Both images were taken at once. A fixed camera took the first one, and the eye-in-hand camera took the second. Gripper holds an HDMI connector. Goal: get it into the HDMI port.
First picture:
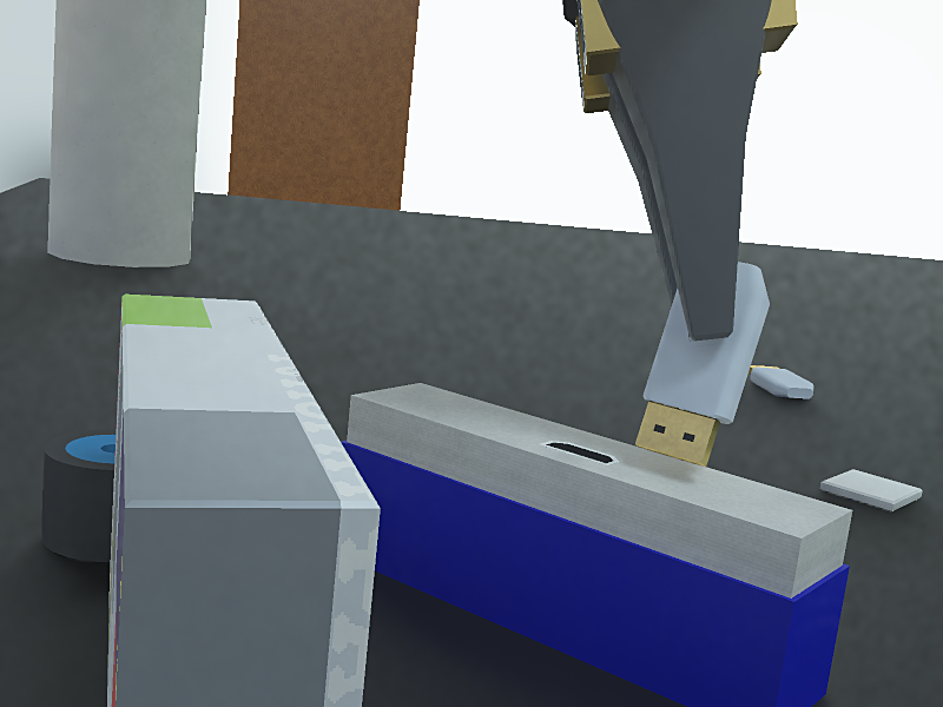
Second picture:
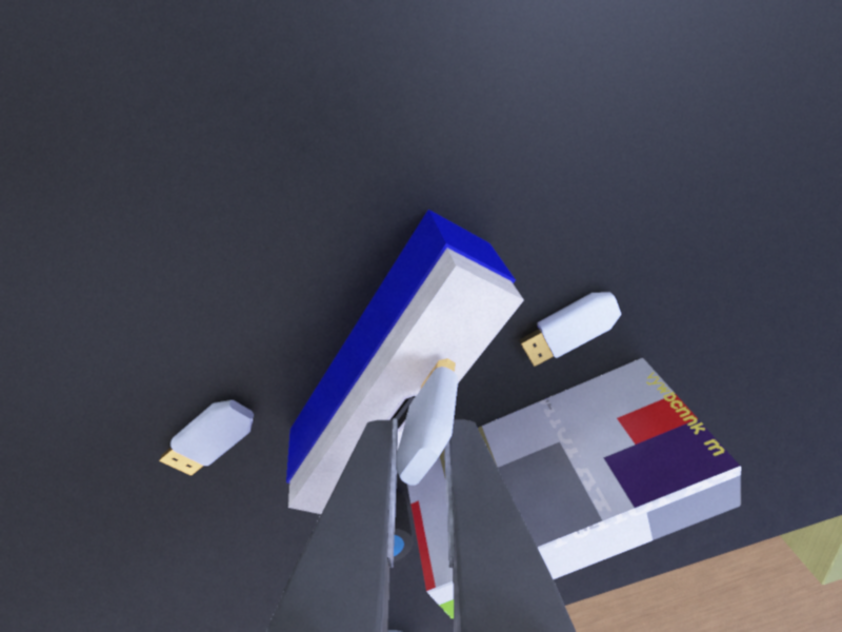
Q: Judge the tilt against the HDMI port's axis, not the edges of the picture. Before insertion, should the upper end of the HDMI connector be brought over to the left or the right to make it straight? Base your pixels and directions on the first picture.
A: left

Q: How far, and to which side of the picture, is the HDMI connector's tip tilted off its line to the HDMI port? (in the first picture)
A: 10° to the left

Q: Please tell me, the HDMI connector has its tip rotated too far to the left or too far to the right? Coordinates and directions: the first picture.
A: Too far to the left.

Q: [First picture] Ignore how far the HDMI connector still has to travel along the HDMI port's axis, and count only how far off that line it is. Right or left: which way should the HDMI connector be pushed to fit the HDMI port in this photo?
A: It should be pushed to the left.

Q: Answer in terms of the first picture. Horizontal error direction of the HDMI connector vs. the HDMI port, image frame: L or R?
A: R

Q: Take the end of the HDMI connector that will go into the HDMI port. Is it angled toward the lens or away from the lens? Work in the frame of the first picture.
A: Toward the lens

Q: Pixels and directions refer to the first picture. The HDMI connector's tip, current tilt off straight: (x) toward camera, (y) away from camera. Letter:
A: x

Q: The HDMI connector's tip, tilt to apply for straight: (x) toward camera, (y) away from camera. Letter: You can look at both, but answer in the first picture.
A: y

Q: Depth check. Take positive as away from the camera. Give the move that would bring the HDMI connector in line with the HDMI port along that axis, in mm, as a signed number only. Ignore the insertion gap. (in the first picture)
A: +8

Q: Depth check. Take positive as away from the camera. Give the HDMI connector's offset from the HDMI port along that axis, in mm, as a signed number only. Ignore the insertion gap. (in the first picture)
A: -8

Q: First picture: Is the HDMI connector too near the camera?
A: Yes
